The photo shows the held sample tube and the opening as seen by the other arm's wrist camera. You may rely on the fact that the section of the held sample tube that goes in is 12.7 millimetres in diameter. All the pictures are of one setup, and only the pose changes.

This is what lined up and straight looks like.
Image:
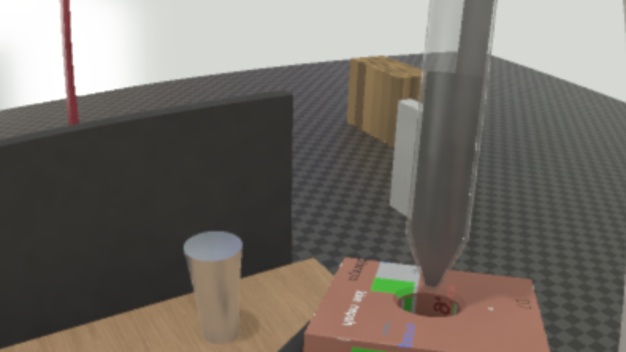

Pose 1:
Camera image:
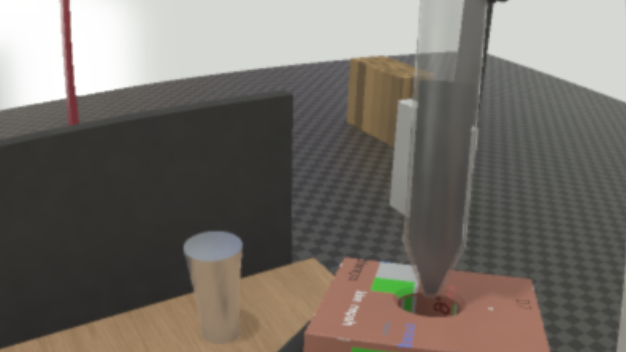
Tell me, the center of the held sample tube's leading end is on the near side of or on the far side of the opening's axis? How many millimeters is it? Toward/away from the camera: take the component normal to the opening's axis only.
0.0 mm
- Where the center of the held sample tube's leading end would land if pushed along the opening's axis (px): [429, 300]

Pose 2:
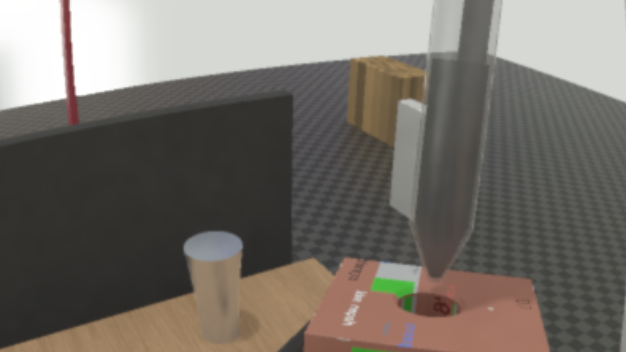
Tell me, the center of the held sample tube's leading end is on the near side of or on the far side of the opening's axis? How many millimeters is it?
Near side, 1.6 mm
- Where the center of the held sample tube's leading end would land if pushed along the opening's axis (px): [431, 304]

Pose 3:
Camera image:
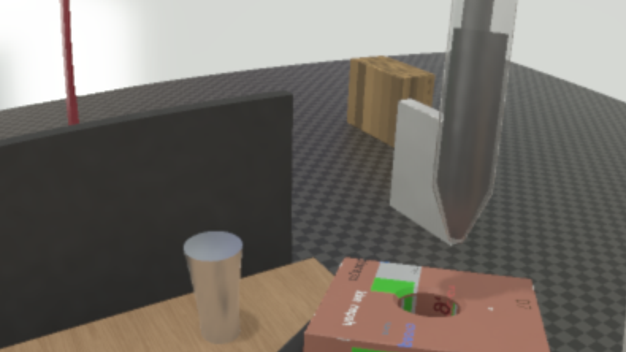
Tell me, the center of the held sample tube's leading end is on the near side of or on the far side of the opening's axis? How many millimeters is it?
Far side, 5.5 mm
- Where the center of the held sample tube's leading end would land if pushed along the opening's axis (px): [449, 292]

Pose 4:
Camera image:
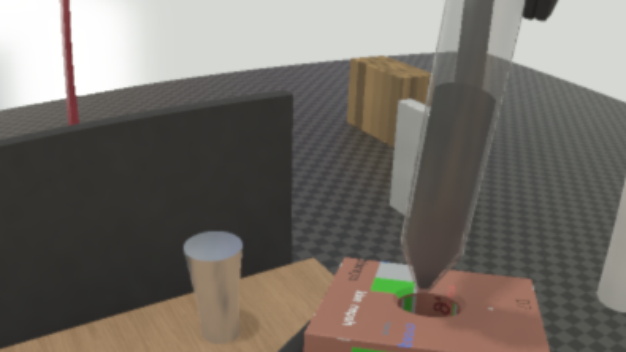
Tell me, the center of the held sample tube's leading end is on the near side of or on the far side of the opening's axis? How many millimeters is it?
Far side, 0.6 mm
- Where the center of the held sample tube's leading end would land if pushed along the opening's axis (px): [421, 298]

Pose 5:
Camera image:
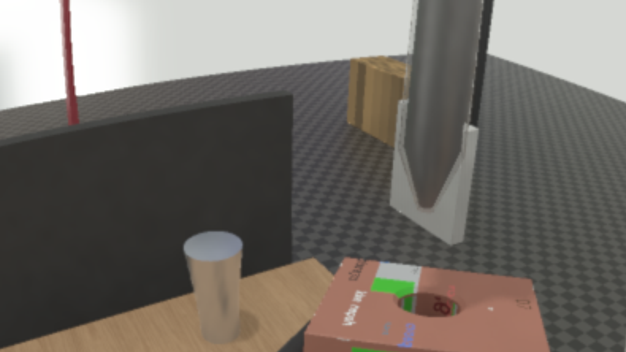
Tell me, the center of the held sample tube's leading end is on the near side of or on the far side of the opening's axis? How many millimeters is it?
Near side, 3.9 mm
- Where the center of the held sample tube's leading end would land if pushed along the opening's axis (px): [415, 307]

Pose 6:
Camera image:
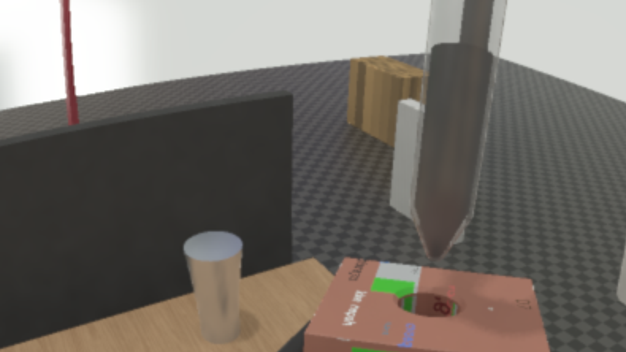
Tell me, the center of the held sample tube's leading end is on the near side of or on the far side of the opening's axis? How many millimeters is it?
Far side, 1.6 mm
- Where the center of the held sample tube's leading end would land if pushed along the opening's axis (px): [430, 297]

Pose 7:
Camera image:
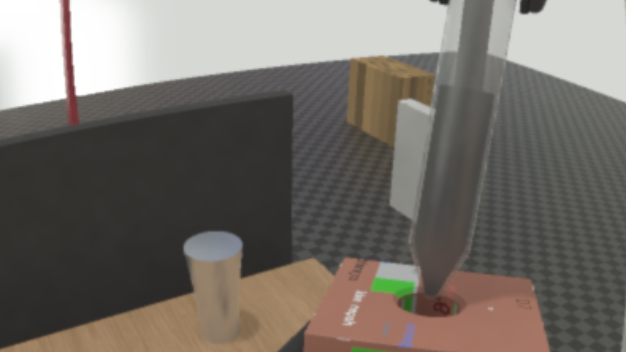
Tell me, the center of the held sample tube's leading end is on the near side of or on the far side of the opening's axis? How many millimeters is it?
Far side, 1.6 mm
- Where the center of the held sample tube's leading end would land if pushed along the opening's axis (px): [430, 297]
